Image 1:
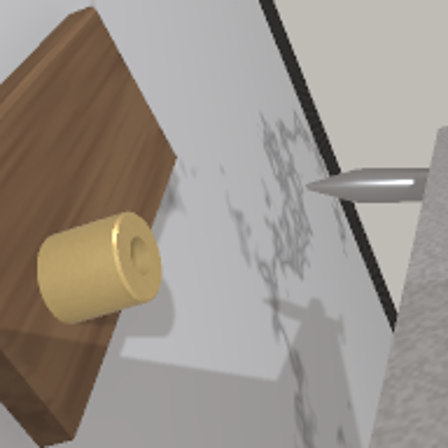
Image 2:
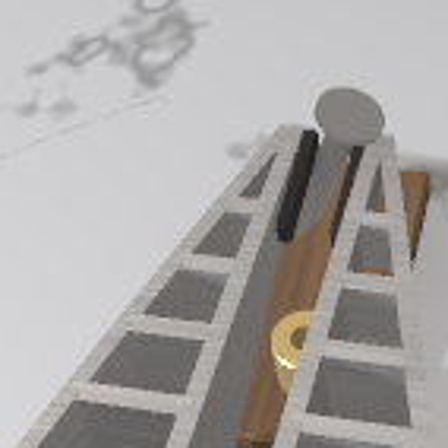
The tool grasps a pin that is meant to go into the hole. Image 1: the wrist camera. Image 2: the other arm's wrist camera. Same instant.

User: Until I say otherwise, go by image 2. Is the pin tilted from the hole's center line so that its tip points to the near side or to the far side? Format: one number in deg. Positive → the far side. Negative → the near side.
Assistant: 6
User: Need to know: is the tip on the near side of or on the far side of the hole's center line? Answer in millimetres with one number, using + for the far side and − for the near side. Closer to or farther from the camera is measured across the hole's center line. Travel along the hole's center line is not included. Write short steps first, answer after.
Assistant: Image 2: tip at (297, 235), hole at (304, 338)
Image 1: tip at (306, 186), hole at (140, 255)
Let g be the gap along the axis, d the offset away from image 2's camera, and s the offset to the right in image 2
s ≈ 1.9 mm
In image 2 it looks 17.4 mm out along the axis: 0.55 g + 0.83 d - 0.01 s = 17.4
In image 1 it looks 24.1 mm out along the axis: 0.89 g + 0.26 d + 0.37 s = 24.1
Solving: g = 25.0 mm, d = 4.4 mm
So: 4.4
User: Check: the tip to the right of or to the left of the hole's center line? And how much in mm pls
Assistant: 1.9 mm right
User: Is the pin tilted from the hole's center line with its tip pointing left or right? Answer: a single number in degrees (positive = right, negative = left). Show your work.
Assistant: Tip at (297, 235)
30 mm back along its center line: (346, 124)
If it were straight, that would be at (276, 114)
The difference has a component of 66.7 px right
At about 6.64 px/mm, that's 66.7 / 6.64 = 10.0 mm
Its tail end leans asin(10.0 / 30) = 19° that way, so its tip points left
So: -19
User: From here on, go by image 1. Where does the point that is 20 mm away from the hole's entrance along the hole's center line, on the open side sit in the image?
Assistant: (271, 216)
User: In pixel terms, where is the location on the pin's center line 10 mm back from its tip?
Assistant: (376, 185)
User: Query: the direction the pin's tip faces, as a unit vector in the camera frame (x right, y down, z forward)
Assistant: [-1.00, 0.01, -0.03]
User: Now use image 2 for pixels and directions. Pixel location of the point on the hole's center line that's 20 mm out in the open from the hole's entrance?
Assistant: (293, 274)
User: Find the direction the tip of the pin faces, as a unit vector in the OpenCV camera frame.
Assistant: [-0.32, 0.44, 0.84]
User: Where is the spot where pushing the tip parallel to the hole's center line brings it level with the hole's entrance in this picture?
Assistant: (311, 317)
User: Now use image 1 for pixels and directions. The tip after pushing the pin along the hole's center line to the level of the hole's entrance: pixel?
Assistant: (148, 235)
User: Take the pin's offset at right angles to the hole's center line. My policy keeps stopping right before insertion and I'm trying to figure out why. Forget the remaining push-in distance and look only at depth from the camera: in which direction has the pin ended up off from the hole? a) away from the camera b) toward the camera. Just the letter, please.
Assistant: a
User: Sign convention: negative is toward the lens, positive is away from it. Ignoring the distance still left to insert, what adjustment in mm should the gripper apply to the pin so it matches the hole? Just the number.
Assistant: -4.0
